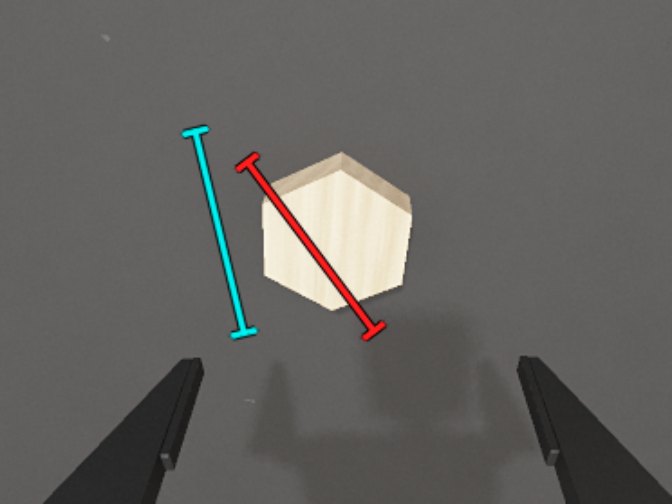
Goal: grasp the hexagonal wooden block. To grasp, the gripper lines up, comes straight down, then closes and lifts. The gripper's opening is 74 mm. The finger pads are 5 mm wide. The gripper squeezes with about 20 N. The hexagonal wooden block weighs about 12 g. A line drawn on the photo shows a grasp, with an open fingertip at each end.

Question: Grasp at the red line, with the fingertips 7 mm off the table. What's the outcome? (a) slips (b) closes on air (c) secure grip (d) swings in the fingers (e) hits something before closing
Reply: c
